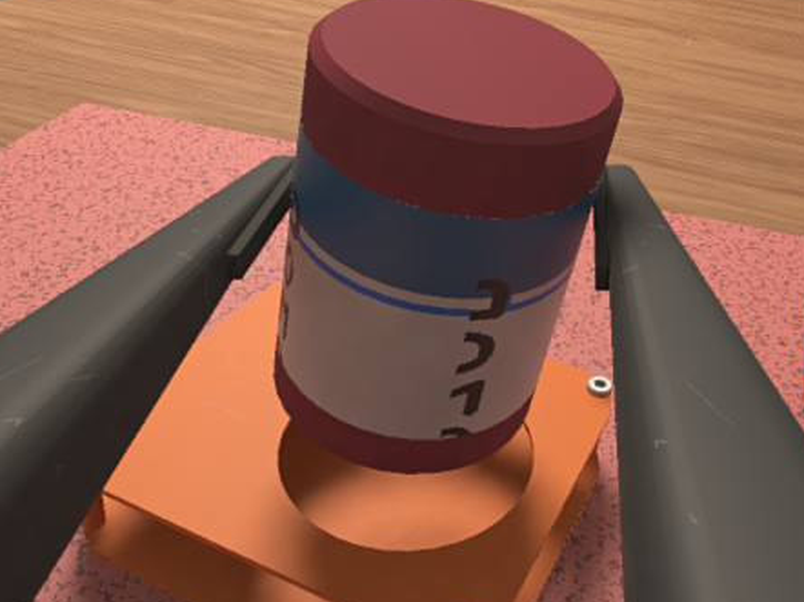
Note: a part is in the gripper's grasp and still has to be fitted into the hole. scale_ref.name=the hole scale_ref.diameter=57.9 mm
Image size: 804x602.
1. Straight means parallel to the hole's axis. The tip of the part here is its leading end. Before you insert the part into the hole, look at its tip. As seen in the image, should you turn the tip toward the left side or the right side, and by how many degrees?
The right side, 6 degrees
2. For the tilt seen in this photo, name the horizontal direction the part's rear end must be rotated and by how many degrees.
Left, 6°
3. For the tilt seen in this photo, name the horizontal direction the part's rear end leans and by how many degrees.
Right, 6°
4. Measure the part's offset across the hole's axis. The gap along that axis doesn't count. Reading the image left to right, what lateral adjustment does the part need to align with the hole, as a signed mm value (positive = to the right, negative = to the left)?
+1.7 mm
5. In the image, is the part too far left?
Yes
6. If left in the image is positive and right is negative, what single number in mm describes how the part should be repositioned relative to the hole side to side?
-1.7 mm
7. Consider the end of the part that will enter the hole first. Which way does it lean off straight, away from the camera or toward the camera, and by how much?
Away from the camera, 4°
